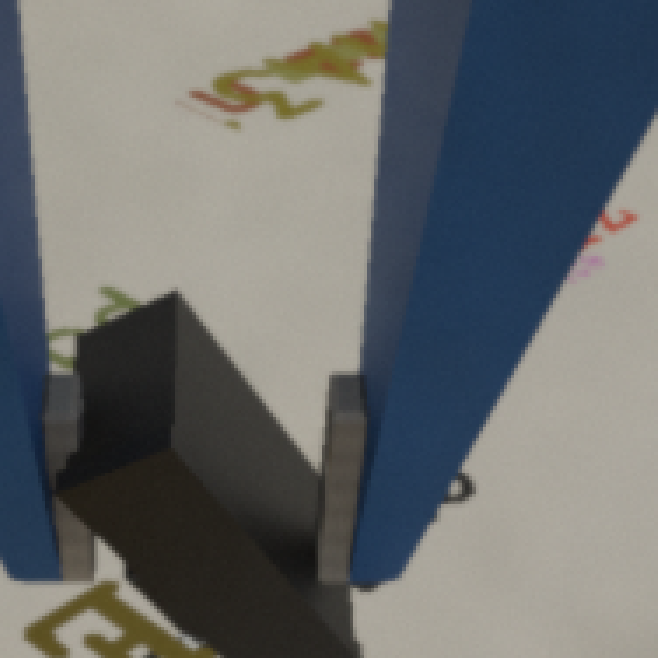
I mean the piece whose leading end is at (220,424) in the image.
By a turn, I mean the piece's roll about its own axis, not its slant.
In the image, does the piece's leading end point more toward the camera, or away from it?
Away
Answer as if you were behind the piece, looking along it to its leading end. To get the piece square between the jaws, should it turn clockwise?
Yes
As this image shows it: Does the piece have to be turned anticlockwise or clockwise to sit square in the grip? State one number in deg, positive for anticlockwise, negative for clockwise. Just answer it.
-30
